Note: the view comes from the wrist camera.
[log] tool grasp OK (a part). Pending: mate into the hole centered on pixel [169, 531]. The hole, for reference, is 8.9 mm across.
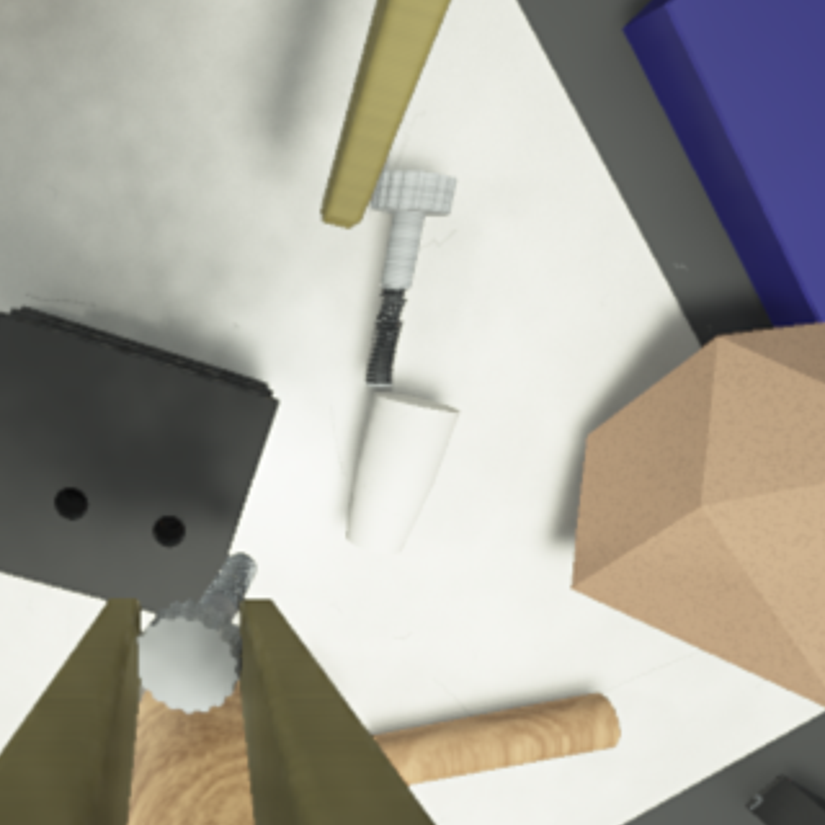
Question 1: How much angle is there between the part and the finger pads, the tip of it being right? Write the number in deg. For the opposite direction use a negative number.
16
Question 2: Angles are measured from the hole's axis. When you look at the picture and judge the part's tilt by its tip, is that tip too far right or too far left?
The tip is too far right.
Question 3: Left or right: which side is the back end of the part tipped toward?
Left
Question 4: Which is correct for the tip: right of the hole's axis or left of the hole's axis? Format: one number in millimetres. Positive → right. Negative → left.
17.4
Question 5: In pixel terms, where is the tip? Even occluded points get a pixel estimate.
[241, 567]
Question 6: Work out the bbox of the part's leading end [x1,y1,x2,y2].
[225, 551, 257, 582]
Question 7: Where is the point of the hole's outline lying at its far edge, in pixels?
[170, 547]
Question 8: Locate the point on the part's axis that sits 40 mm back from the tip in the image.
[195, 646]
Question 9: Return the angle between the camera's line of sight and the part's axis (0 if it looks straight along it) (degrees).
25 deg
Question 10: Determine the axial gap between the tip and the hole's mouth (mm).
27.3 mm
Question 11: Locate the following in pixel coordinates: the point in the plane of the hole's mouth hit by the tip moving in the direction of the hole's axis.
[235, 529]
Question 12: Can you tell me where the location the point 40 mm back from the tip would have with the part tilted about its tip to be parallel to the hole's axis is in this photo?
[255, 646]
